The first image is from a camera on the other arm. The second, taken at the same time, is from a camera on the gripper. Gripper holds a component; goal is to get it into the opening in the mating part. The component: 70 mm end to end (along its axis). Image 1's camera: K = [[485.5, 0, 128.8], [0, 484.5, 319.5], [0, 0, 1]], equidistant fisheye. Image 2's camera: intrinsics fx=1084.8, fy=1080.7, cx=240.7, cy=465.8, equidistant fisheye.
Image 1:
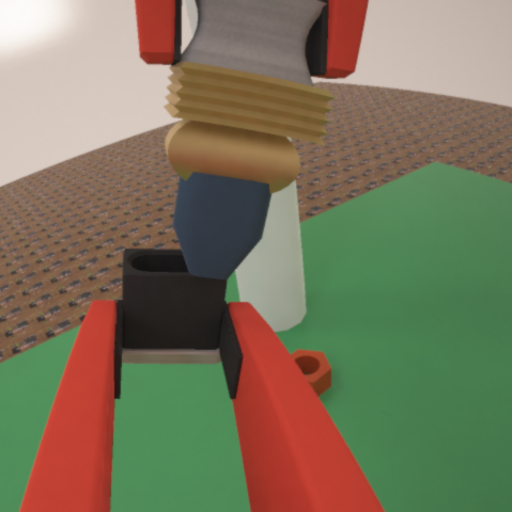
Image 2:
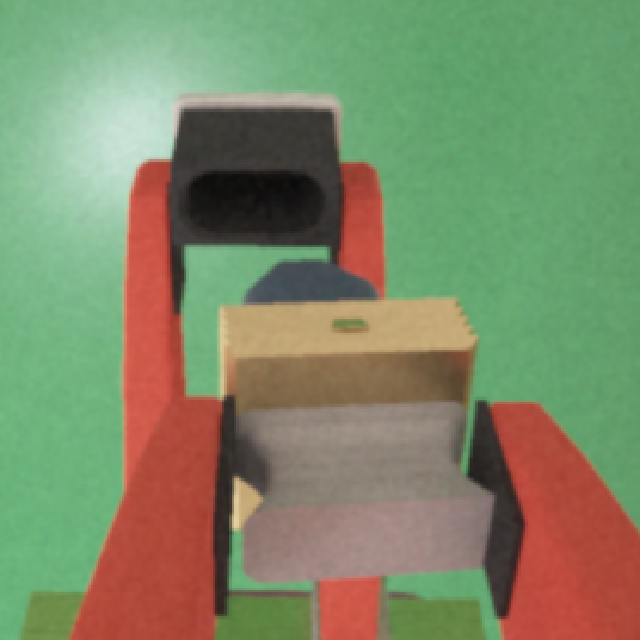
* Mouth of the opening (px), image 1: (173, 260)
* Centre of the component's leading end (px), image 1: (208, 273)
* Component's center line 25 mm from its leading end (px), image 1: (227, 177)
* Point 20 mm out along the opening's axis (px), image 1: (177, 191)
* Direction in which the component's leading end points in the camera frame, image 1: [-0.11, 0.86, 0.49]
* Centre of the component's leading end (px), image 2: (301, 272)
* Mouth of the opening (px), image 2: (254, 205)
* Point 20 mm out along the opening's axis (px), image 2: (252, 264)
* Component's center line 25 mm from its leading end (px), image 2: (322, 346)
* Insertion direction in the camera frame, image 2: [0.03, -0.65, 0.76]
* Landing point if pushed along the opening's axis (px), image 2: (301, 266)
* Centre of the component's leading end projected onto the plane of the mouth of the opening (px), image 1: (208, 281)
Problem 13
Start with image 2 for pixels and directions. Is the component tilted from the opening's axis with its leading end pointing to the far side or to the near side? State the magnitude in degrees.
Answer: Far side, 4 degrees
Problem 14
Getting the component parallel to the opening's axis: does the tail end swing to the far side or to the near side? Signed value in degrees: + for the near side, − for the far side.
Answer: -4
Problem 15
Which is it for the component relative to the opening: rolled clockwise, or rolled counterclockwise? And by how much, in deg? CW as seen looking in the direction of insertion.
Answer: 0 degrees
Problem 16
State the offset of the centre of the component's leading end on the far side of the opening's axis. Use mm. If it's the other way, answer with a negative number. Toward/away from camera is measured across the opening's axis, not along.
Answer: 11.7
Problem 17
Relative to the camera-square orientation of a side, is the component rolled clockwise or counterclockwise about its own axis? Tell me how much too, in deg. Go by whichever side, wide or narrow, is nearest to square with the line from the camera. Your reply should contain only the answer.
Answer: Clockwise, 16 degrees
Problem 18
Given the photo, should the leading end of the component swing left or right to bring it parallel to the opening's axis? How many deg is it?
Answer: Right, 6 degrees
